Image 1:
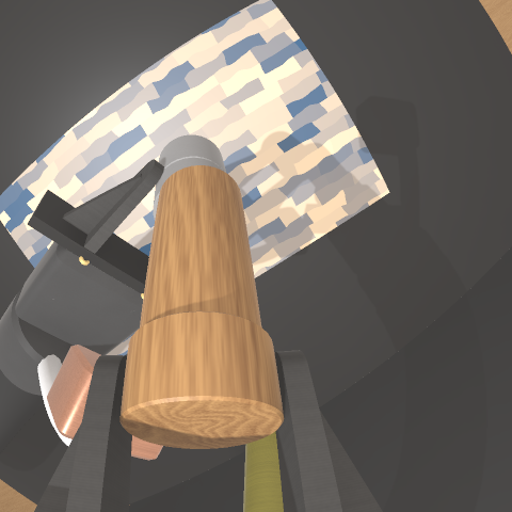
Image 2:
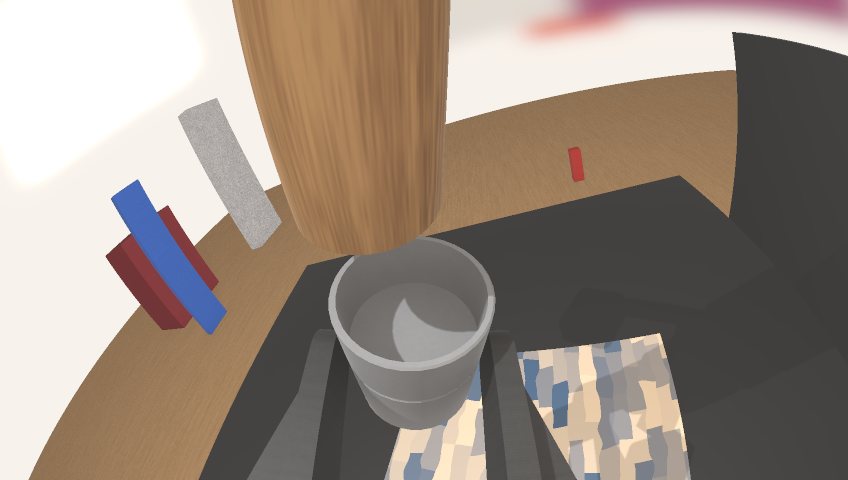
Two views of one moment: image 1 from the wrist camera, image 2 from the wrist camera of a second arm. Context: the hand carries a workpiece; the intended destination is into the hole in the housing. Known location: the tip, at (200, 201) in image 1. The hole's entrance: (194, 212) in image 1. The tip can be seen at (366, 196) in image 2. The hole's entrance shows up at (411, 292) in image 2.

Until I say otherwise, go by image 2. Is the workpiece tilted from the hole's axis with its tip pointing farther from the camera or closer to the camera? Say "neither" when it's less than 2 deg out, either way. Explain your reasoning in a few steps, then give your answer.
If it were straight, the workpiece would be seen about 55° from end-on
It's seen about 50° from end-on
Its rear end leans 55 - 50 = 5° closer to the camera, so its tip points farther from the camera
Answer: Farther
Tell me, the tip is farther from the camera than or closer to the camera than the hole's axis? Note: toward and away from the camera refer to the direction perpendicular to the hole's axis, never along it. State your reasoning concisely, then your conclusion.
Image 2: tip at (366, 196), hole at (411, 292)
Image 1: tip at (200, 201), hole at (194, 212)
Let g be the gap along the axis, d the offset away from image 2's camera, and s the offset to the right in image 2
s ≈ -6.1 mm
In image 2 it looks 16.7 mm out along the axis: 0.61 g + 0.79 d + 0.07 s = 16.7
In image 1 it looks -3.3 mm out along the axis: 0.54 g - 0.66 d + 0.52 s = -3.3
Solving: g = 13.5 mm, d = 11.2 mm
Answer: Farther
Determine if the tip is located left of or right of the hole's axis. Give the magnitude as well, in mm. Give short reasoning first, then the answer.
Tip at (366, 196), hole at (411, 292)
Gap along the axis ≈ 13.5 mm
Pushed straight in, it lands at (374, 251)
Its miss has a component of 32.3 px left
Scale that way ≈ 5.28 px/mm
Offset = 32.3 / 5.28 = 6.1 mm
Answer: 6.1 mm left
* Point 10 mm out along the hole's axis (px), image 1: (195, 228)
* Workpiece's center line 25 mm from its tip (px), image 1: (200, 256)
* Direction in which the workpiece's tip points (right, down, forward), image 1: [-0.04, -0.69, 0.72]
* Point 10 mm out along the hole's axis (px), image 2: (409, 253)
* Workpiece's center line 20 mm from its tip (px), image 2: (351, 88)
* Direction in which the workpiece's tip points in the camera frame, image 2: [0.00, 0.66, 0.75]
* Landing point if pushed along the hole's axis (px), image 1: (198, 181)
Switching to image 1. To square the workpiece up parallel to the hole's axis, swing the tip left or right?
Left
